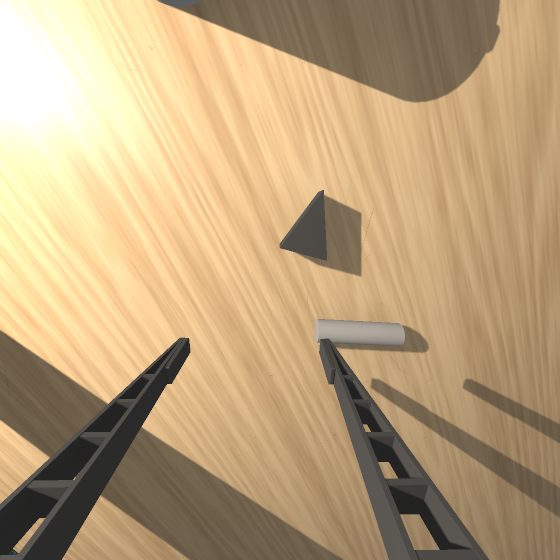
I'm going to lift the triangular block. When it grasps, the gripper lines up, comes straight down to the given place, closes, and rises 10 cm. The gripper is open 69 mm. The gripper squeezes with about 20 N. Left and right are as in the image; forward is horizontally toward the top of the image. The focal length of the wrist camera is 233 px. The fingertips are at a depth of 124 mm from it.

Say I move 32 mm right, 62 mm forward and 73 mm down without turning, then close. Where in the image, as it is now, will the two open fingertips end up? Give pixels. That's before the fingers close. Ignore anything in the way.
[257, 218] and [348, 220]

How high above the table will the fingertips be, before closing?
12 mm

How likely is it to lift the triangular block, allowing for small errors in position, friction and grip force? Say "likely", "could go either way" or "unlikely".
likely

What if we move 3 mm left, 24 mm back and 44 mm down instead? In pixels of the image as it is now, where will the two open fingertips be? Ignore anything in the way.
[209, 340] and [302, 340]

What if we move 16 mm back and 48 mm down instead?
[215, 327] and [307, 328]
